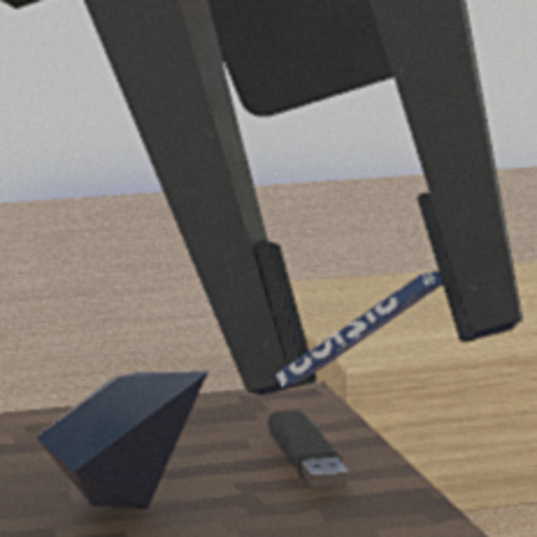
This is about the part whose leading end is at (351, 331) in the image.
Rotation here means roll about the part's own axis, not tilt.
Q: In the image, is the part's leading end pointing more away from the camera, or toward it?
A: toward

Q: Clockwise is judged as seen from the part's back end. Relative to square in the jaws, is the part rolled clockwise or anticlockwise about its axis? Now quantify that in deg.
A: clockwise, 19 degrees

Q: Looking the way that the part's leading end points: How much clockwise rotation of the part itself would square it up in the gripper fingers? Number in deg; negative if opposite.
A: -19
